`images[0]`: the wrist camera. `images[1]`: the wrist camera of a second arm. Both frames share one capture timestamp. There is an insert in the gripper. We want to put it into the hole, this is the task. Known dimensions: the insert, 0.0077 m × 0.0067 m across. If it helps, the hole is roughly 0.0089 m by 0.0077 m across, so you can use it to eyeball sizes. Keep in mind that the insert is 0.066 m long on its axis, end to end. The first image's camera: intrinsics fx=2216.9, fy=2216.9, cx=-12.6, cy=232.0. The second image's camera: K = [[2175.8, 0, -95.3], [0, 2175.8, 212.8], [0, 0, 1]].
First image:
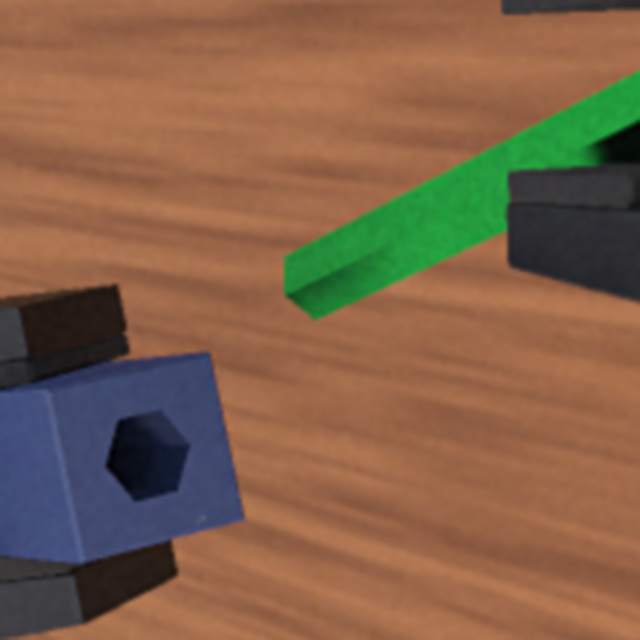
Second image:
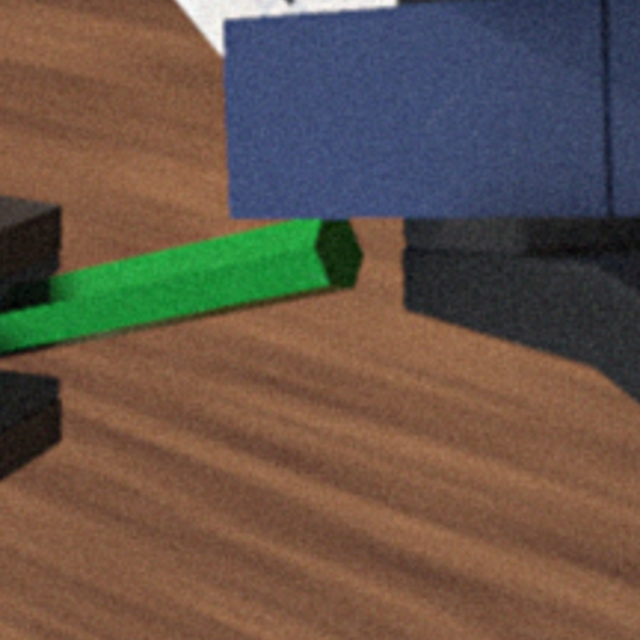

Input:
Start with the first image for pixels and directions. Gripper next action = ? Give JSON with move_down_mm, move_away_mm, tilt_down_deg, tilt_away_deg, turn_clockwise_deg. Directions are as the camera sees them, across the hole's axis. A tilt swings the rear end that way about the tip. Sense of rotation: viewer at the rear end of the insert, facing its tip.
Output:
{"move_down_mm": 14.7, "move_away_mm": -16.8, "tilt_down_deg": 12, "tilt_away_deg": -7, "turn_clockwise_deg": 11}
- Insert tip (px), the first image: (313, 281)
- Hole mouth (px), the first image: (147, 455)
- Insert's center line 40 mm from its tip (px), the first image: (603, 137)
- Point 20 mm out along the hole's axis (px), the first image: (249, 454)
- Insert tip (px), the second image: (339, 251)
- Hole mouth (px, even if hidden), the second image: (274, 117)
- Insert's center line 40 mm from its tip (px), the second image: (28, 318)
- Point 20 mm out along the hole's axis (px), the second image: (74, 125)
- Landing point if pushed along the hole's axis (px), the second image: (378, 251)
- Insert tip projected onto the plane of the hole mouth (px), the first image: (293, 284)
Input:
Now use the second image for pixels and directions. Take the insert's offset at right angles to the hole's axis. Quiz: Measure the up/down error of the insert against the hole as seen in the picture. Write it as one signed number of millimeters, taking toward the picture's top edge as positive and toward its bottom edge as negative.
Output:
-11.8 mm
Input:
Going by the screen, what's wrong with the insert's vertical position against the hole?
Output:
It's low
